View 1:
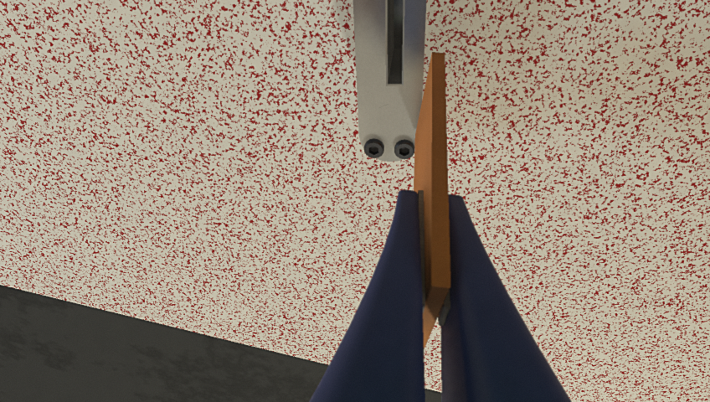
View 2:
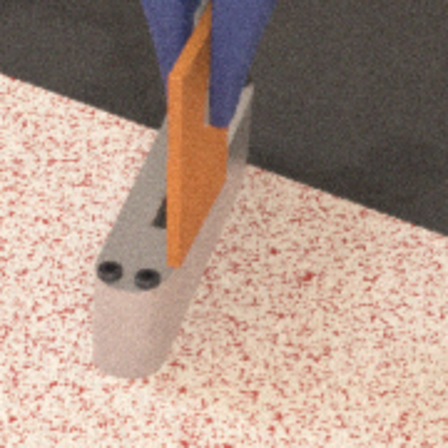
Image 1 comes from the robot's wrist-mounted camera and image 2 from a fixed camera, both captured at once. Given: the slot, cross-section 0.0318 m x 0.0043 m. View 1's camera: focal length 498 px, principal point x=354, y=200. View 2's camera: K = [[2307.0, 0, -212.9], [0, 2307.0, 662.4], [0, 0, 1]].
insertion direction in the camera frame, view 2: [0.07, 0.66, 0.75]
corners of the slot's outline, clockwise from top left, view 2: x=184, y=154, x=199, y=156, x=166, y=228, x=150, y=225
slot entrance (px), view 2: x=175, y=190
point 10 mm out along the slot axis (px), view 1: x=392, y=45
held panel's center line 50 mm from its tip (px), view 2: x=200, y=89
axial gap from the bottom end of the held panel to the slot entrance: 4.7 mm
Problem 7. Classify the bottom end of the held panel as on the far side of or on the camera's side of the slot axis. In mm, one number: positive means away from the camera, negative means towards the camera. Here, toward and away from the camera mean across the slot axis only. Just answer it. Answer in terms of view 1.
16.6
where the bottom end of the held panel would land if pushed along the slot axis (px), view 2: x=195, y=237
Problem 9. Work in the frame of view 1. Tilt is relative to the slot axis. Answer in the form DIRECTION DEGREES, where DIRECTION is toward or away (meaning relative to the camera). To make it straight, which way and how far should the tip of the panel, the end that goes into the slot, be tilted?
away 13
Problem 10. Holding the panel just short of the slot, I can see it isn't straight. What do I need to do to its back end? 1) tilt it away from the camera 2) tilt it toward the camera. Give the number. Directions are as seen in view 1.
2
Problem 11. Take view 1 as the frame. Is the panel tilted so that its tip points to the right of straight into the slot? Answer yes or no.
no
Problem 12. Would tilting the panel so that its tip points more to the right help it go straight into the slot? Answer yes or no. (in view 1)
yes
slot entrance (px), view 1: x=394, y=31
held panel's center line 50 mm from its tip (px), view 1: x=427, y=241
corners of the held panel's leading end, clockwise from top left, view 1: x=432, y=51, x=444, y=52, x=426, y=135, x=415, y=134
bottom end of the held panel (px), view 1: x=428, y=97
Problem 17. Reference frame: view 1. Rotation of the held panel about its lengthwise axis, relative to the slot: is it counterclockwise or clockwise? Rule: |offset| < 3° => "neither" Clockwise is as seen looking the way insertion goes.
clockwise
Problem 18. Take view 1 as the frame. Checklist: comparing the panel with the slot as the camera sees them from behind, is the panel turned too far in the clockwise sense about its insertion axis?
Yes
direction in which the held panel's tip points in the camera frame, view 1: [0.10, -0.78, 0.61]
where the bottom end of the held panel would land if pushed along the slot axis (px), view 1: x=429, y=89
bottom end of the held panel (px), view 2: x=196, y=222
